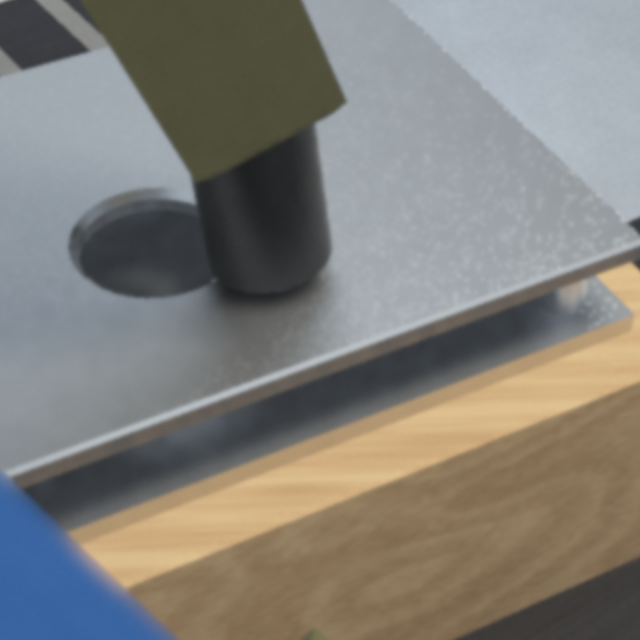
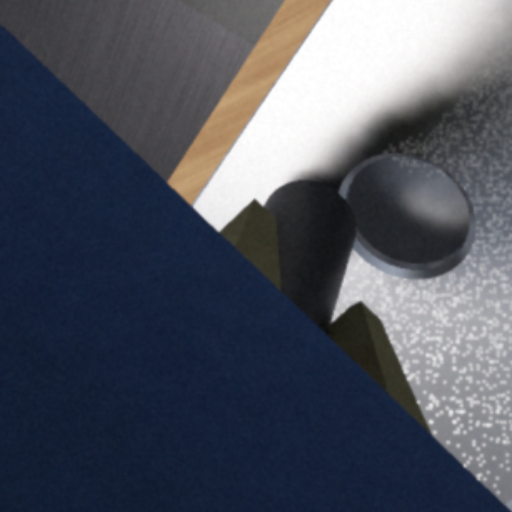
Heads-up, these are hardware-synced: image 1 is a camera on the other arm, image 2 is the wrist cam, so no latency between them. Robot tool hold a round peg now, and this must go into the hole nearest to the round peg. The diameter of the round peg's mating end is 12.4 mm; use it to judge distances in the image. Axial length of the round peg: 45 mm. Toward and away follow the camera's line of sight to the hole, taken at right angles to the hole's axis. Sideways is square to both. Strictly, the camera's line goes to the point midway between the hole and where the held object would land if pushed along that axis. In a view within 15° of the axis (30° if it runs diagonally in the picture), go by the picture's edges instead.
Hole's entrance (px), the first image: [155, 240]
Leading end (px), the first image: [270, 259]
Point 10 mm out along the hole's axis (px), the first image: [149, 161]
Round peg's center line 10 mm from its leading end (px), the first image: [257, 176]
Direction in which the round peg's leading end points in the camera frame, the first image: [0.12, 0.77, 0.63]
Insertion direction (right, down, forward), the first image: [0.00, 0.74, 0.67]
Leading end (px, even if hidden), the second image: [309, 221]
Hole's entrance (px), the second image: [404, 217]
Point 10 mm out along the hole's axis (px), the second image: [385, 259]
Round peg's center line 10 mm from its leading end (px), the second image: [292, 261]
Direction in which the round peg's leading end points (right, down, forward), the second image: [0.25, -0.30, 0.92]
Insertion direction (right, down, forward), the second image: [0.37, -0.31, 0.88]
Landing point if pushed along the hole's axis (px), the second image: [311, 218]
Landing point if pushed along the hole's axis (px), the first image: [271, 265]
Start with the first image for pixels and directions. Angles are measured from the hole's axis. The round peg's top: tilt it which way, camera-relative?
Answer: Toward the camera.
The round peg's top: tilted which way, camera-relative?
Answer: Away from the camera.
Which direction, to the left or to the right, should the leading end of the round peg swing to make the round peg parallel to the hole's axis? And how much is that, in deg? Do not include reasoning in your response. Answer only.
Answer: 7° left
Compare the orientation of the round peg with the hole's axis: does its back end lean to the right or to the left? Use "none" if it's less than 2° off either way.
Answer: Left
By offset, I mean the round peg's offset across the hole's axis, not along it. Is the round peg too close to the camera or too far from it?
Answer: Too close
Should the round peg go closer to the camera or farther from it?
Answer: Farther
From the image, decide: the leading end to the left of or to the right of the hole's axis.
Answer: Right
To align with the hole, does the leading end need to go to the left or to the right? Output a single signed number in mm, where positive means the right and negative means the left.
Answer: -11.4
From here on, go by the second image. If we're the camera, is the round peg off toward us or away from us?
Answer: away from us
